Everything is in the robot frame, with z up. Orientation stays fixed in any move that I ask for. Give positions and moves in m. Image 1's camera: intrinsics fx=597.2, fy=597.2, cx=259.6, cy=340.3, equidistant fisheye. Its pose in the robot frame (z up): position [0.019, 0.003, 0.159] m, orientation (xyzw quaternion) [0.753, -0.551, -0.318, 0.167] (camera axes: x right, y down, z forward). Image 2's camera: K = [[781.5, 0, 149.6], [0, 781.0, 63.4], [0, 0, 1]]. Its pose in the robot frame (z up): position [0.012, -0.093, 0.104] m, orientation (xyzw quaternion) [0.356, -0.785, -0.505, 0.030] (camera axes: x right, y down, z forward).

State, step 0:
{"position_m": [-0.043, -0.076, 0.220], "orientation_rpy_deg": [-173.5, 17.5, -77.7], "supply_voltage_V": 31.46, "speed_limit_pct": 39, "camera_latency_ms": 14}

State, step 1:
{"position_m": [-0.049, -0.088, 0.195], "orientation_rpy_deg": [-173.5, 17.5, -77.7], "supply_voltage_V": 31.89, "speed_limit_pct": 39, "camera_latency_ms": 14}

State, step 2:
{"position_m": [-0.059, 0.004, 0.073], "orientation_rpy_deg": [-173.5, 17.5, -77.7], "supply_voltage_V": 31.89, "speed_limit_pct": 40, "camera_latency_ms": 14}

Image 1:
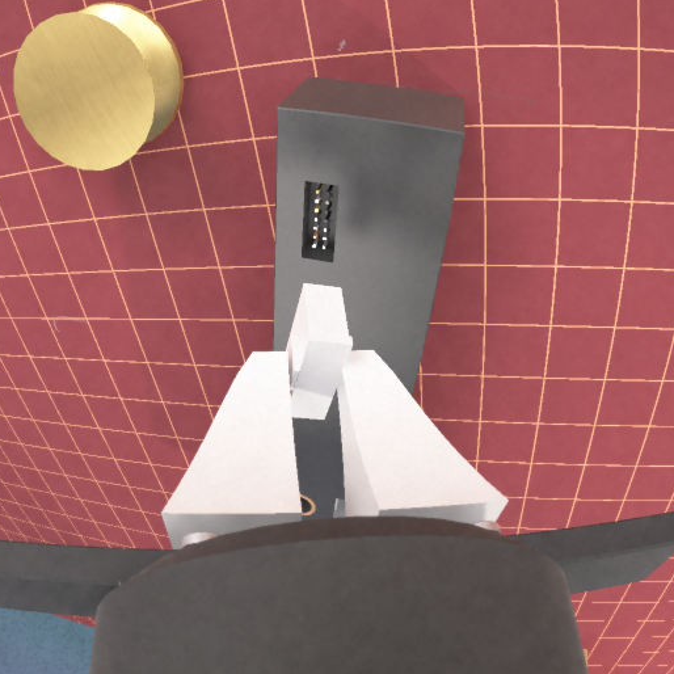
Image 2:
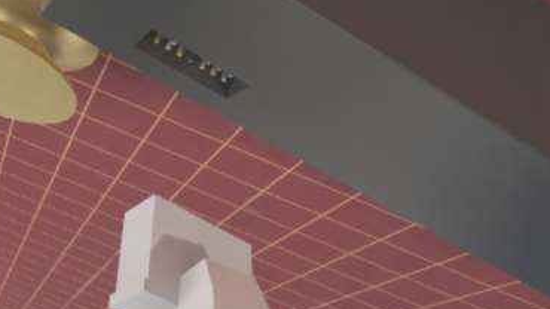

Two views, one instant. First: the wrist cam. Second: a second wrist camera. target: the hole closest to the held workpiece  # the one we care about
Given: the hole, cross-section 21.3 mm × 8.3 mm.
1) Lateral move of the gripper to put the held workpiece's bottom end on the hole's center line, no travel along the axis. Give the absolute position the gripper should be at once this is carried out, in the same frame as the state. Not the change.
[-0.053, 0.011, 0.073]
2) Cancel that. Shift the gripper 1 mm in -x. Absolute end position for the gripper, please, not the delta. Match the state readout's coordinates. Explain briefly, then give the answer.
Now at [-0.059, 0.004, 0.073]
Move by [-0.001, 0.000, 0.000]
x: -0.059 - 0.001 = -0.060
y: 0.004 + 0.000 = 0.004
z: 0.073 + 0.000 = 0.073
Answer: [-0.060, 0.004, 0.073]
